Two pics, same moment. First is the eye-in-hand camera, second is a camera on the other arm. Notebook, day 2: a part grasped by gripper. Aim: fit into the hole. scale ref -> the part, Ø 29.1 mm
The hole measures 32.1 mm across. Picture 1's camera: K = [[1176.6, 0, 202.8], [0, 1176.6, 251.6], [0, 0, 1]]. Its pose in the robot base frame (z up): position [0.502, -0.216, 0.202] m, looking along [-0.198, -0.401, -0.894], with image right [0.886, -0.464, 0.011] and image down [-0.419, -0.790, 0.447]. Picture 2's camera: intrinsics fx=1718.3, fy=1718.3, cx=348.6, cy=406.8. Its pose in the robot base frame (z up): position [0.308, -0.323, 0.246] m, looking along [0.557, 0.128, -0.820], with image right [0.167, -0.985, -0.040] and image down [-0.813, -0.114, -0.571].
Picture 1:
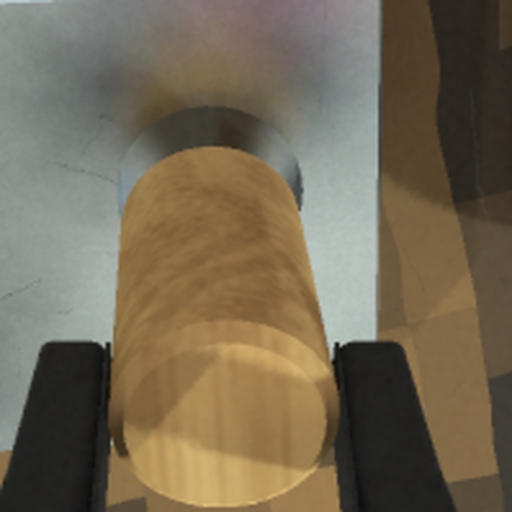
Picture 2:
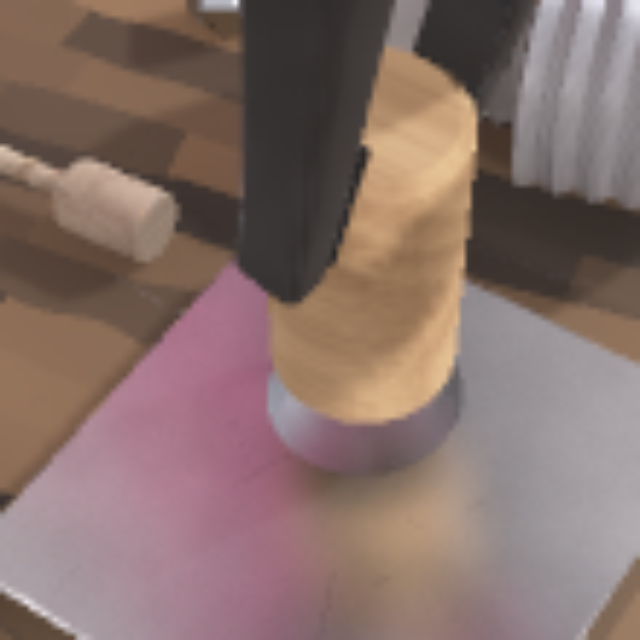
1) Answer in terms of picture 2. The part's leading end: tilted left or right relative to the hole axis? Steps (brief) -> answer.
Leading end at [363, 353]
50 mm back along its center line: [368, 135]
If it were straight, that would be at [350, 131]
The difference has a component of 17.5 px right
At about 7.45 px/mm, that's 17.5 / 7.45 = 2.3 mm
Its tail end leans asin(2.3 / 50) = 3° that way, so its leading end points left
Final answer: left

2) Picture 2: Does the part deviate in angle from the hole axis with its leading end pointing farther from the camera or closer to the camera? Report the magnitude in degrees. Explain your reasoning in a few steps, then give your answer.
If it were straight, the part would be seen about 37° from end-on
It's seen about 36° from end-on
Its tail end leans 37 - 36 = 1° closer to the camera, so its leading end points farther from the camera
Final answer: farther, 1°
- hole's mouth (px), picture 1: [209, 194]
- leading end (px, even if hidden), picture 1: [210, 222]
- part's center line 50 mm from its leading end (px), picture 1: [223, 407]
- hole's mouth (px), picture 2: [364, 392]
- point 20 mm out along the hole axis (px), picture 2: [360, 317]
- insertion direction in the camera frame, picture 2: [0.04, 0.57, 0.82]
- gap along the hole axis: 11.1 mm
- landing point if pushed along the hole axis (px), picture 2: [365, 393]
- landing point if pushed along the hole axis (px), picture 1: [209, 195]

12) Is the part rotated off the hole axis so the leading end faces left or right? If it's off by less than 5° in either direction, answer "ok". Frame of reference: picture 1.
ok
